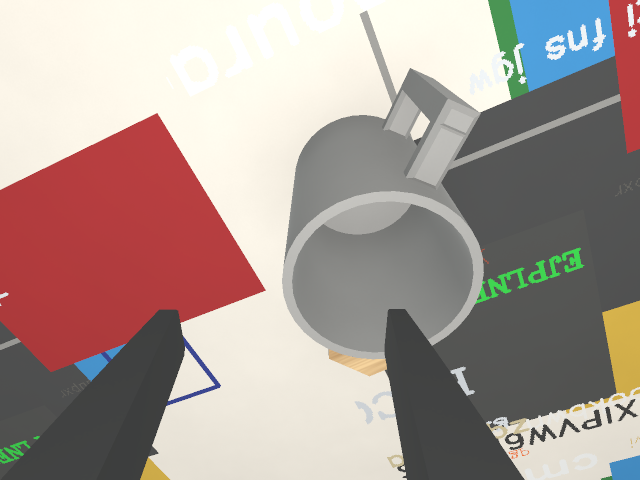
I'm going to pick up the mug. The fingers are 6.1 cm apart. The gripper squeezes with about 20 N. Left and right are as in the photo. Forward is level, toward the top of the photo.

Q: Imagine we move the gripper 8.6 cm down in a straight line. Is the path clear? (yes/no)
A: yes
